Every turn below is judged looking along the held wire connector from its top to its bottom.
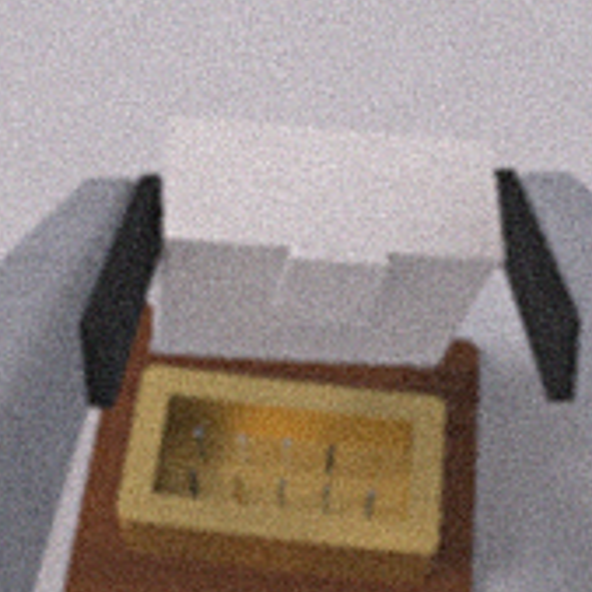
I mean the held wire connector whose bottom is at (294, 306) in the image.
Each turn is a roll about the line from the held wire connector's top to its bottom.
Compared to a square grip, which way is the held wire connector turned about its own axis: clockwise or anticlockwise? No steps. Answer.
anticlockwise
